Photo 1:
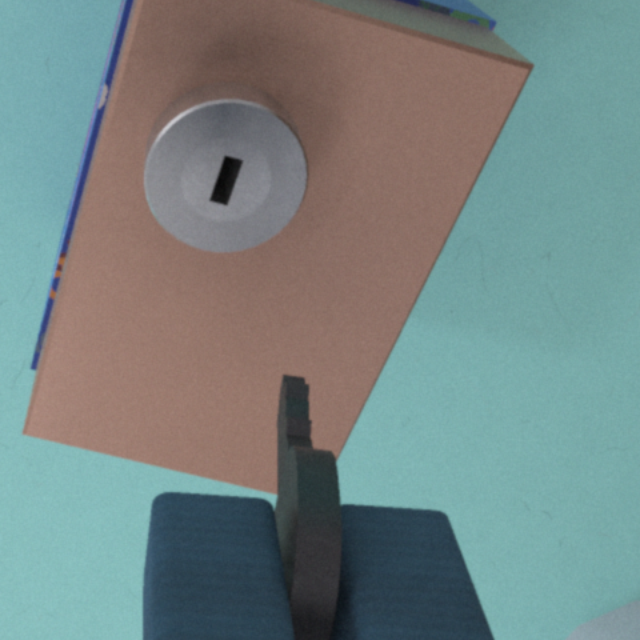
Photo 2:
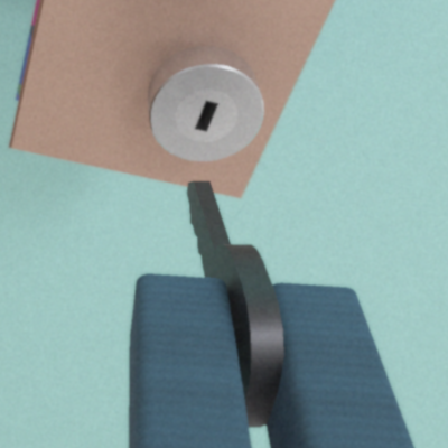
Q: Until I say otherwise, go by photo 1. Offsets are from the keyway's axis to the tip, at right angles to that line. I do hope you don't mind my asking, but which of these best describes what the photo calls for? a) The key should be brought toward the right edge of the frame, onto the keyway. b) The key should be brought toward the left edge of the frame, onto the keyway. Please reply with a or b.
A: b
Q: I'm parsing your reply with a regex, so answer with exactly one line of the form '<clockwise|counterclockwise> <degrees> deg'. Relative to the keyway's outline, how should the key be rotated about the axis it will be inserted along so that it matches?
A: clockwise 11 deg
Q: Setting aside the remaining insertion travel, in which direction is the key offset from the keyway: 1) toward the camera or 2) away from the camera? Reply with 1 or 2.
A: 2
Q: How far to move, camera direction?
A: 11.4 mm toward the camera.
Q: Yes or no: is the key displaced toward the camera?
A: No
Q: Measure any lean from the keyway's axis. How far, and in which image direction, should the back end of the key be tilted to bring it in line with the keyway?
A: 5° to the right
